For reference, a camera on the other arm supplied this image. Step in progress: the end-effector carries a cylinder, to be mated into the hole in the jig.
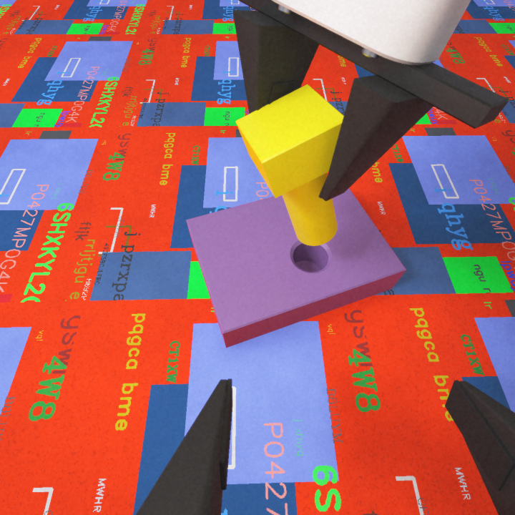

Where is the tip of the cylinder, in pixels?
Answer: (316, 229)

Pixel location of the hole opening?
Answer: (311, 254)

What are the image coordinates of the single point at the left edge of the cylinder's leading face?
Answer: (296, 228)

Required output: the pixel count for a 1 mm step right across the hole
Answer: 1.7

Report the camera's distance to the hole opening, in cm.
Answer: 19.8 cm

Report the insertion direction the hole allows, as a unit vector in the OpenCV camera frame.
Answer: [-0.01, 0.53, 0.85]

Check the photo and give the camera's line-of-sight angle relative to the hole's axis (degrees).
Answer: 34°

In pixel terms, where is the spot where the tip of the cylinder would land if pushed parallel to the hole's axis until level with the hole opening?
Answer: (307, 261)

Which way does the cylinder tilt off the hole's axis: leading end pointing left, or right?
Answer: Right

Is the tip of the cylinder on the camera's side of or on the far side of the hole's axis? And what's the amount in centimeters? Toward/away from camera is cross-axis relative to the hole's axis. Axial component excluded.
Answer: Camera's side, 0.49 cm
